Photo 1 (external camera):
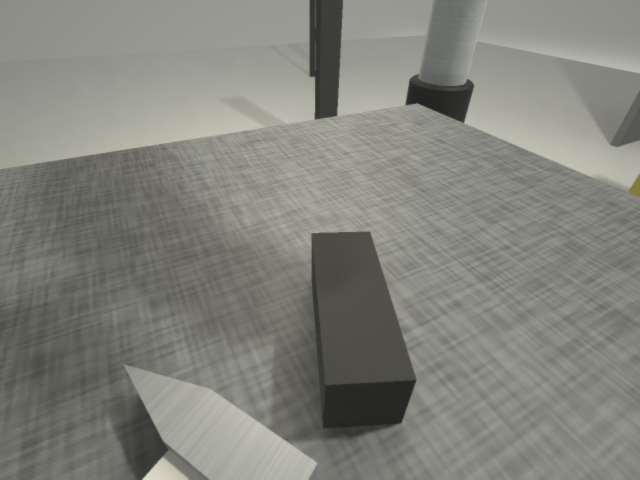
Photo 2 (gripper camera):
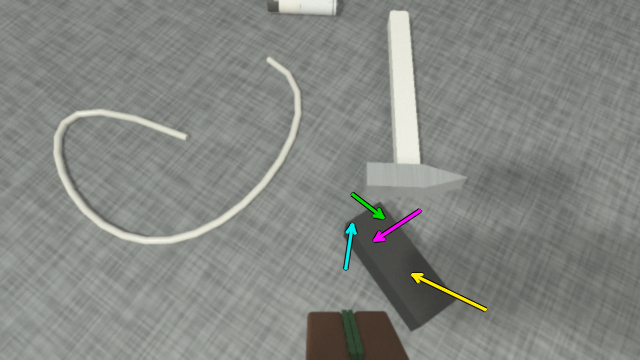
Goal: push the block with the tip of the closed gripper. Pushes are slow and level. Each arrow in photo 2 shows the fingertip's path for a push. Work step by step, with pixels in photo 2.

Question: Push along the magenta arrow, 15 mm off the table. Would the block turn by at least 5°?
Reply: Center of mass: (395, 265)
Path: (419, 210) to (375, 240)
Looking along the push, its line passes 24 mm right of the center of mass.
Pushing on the right turns it counterclockwise.
Answer: Yes.
